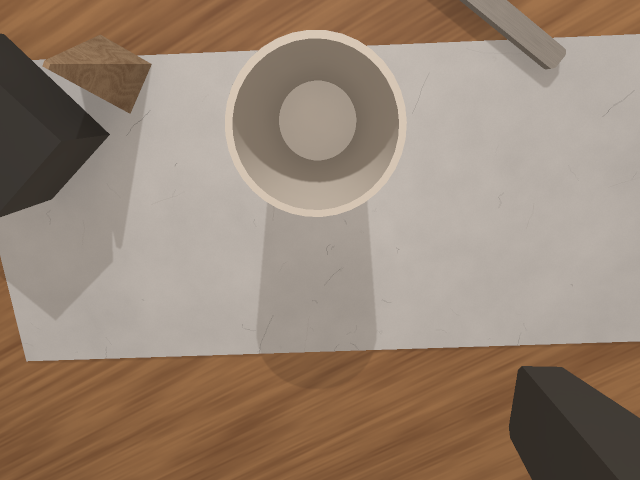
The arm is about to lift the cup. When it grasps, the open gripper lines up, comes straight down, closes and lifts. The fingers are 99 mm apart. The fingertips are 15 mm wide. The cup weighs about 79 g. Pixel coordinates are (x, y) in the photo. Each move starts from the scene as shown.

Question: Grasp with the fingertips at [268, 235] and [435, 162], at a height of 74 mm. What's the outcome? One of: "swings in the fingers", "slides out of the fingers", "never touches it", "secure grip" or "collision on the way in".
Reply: slides out of the fingers

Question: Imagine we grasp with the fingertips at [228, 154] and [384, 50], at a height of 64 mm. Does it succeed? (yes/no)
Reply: yes

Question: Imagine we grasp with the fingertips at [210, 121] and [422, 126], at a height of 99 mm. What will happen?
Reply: It's held firmly, and lifts cleanly.

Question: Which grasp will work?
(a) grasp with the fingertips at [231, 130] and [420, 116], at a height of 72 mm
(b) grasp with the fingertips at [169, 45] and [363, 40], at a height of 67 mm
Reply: (a)

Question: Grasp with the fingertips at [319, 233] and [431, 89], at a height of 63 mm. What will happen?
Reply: It slips out as the fingers close.

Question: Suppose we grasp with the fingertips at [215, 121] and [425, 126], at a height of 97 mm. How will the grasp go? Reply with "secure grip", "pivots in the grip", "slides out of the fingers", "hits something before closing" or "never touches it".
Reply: secure grip

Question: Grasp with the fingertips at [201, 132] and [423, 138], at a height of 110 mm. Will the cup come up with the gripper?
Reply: No.

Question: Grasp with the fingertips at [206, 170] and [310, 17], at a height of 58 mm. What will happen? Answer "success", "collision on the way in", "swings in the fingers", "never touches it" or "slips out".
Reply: slips out

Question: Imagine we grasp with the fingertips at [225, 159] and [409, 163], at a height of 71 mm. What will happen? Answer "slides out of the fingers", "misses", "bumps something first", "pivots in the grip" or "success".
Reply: success

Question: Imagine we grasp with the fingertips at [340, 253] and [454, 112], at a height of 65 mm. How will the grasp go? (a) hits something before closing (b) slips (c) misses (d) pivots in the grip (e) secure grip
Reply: c
